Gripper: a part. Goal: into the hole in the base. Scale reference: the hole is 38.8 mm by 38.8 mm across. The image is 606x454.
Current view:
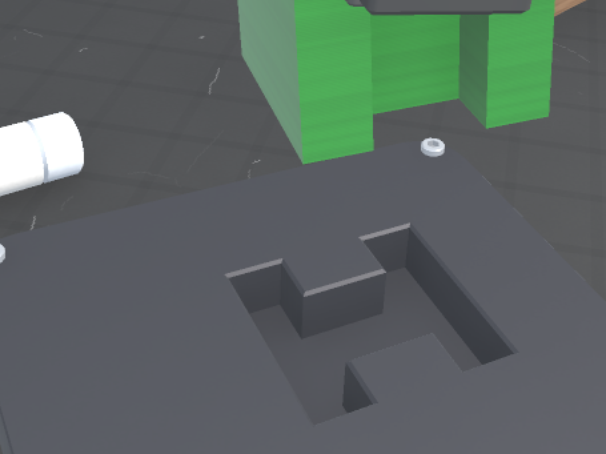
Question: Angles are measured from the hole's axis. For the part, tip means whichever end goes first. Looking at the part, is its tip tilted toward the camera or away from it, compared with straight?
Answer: toward
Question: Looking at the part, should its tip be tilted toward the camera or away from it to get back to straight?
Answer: away
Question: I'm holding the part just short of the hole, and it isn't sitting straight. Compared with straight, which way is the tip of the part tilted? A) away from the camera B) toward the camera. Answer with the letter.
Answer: B
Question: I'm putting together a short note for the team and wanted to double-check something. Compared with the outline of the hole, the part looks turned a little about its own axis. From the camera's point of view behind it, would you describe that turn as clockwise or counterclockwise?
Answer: Clockwise
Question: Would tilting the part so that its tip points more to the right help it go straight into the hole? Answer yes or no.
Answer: no
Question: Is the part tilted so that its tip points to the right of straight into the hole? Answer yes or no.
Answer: yes
